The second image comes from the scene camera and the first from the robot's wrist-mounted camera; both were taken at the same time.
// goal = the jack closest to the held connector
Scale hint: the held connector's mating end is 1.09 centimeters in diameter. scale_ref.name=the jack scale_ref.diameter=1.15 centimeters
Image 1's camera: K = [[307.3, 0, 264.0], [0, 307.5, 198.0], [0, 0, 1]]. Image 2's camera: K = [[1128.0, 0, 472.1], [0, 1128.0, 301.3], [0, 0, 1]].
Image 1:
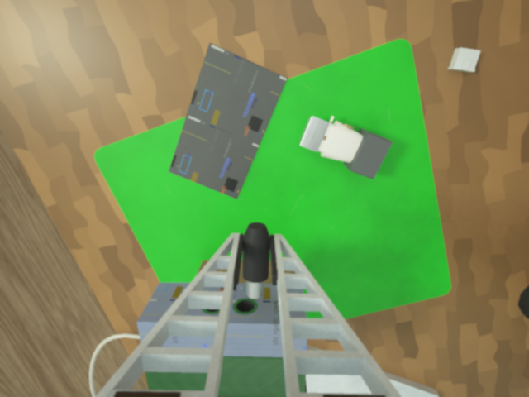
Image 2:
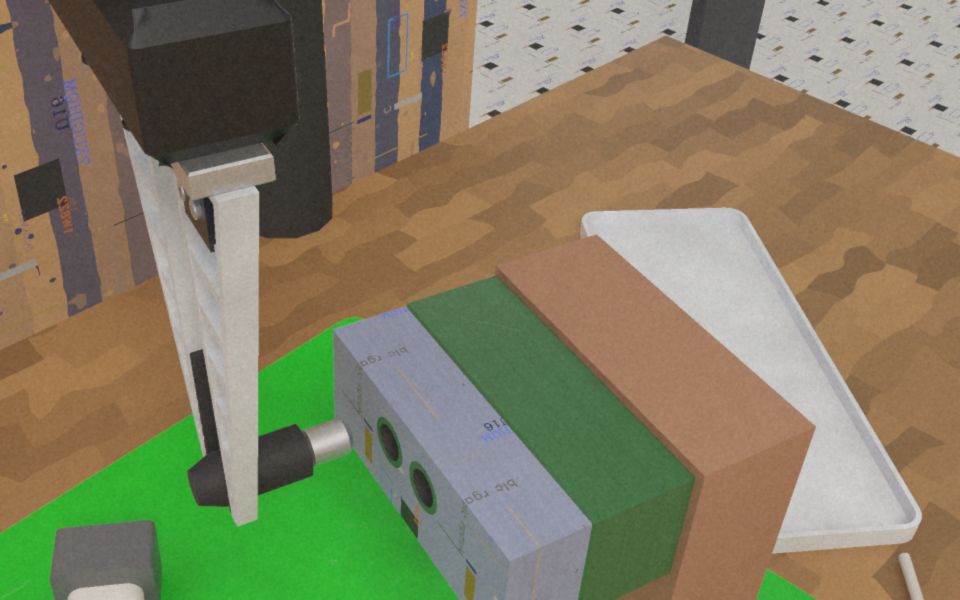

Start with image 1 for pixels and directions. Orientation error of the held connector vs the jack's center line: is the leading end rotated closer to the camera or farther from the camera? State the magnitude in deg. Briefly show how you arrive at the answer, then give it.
Leading end at [254, 295]
30 mm back along its center line: [256, 251]
If it were straight, that would be at [253, 252]
The difference has a component of 0.6 px farther from the camera
At about 0.88 px/mm, that's 0.6 / 0.88 = 0.7 mm
Its tail end leans asin(0.7 / 30) = 1° that way, so its leading end points closer to the camera
Answer: 1 deg closer

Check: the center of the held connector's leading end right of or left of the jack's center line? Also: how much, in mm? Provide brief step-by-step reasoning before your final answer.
Leading end at [254, 295], jack at [245, 306]
Gap along the axis ≈ 10.1 mm
Pushed straight in, it lands at [255, 308]
Its miss has a component of 9.8 px right
Scale that way ≈ 1.6 px/mm
Offset = 9.8 / 1.6 = 6.1 mm
Answer: 6.1 mm right

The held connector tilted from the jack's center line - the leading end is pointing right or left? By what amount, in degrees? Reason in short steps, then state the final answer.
Leading end at [254, 295]
30 mm back along its center line: [256, 251]
If it were straight, that would be at [253, 252]
The difference has a component of 2.5 px right
At about 1.73 px/mm, that's 2.5 / 1.73 = 1.4 mm
Its tail end leans asin(1.4 / 30) = 3° that way, so its leading end points left
Answer: 3 deg left

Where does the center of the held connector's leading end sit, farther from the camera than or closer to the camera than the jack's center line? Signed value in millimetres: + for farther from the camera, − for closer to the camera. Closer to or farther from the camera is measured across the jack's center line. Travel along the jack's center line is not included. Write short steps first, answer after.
Image 1: leading end at [254, 295], jack at [245, 306]
Image 2: leading end at [348, 434], jack at [389, 442]
Let g be the gap along the axis, d the offset away from image 1's camera, and s the offset to the right in image 1
s ≈ 6.1 mm
In image 1 it looks 5.9 mm out along the axis: 0.77 g + 0.63 d - 0.01 s = 5.9
In image 2 it looks -6.3 mm across the axis (down is positive): 0.73 d - 0.69 s = -6.3
Solving: g = 10.1 mm, d = -2.9 mm
Answer: -2.9
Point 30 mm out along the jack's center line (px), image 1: [243, 264]
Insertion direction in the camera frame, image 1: [0.01, 0.94, 0.34]
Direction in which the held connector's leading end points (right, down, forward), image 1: [-0.04, 0.95, 0.32]
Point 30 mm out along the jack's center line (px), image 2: [294, 478]
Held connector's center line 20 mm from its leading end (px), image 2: [283, 457]
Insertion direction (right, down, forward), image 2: [0.85, -0.28, 0.44]
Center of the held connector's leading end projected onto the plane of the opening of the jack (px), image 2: [379, 423]

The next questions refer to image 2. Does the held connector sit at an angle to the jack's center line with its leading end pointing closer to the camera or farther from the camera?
Closer

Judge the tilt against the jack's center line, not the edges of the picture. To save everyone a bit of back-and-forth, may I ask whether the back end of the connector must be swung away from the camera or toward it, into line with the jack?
Toward

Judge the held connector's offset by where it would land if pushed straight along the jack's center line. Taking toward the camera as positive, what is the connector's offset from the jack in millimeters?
-2.5 mm

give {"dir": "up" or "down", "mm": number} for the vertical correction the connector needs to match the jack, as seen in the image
{"dir": "down", "mm": 6.3}

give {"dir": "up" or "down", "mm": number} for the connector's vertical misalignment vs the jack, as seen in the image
{"dir": "up", "mm": 6.3}
